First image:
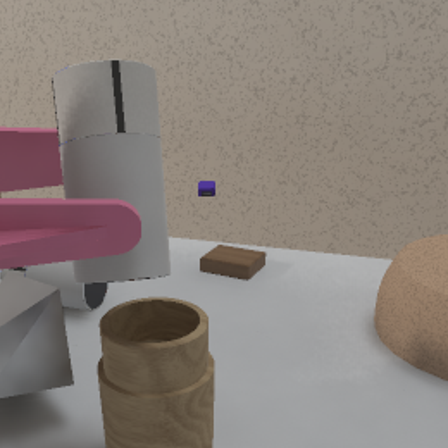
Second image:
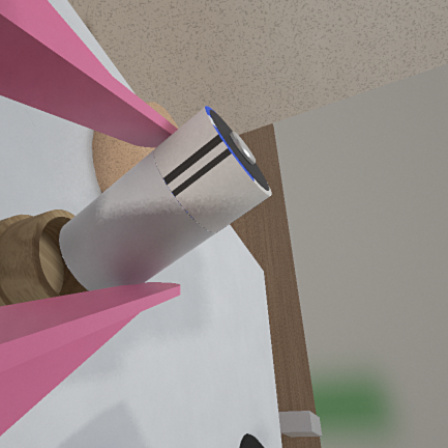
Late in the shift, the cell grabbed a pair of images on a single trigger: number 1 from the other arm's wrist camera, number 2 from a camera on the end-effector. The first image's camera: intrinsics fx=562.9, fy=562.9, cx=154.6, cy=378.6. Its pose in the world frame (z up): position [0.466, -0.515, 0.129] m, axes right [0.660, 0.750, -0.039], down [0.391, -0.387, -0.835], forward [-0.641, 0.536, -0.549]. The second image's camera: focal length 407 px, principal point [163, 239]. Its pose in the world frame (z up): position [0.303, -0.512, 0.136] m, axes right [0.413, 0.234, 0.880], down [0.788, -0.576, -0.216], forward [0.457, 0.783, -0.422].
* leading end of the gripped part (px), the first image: [123, 279]
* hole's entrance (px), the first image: [153, 320]
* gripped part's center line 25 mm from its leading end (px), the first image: [113, 181]
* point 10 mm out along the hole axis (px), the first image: [152, 288]
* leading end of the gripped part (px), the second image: [94, 260]
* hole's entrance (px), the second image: [69, 257]
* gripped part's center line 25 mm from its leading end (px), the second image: [161, 210]
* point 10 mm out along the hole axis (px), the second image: [95, 251]
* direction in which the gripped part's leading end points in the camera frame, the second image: [-0.75, 0.54, 0.38]
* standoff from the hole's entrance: 14.8 mm
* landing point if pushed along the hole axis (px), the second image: [54, 270]
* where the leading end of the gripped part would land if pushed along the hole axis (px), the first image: [126, 327]

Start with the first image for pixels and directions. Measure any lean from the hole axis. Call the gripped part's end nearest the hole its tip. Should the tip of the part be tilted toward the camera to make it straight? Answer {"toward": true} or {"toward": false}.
{"toward": false}

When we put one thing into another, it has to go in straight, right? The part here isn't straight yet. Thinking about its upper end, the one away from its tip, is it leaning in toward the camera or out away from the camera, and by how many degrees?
Out away from the camera, 20 degrees.

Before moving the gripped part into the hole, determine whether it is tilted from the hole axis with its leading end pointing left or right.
right

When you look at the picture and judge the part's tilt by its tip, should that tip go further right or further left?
The tip should go further left.

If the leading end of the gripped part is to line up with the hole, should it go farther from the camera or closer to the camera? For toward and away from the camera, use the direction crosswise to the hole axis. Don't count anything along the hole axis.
farther

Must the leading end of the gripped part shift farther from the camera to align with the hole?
yes

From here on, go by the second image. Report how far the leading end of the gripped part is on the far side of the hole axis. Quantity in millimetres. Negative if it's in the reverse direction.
-8.3

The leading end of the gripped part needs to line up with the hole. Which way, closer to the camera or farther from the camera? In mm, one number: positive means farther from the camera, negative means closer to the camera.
8.3
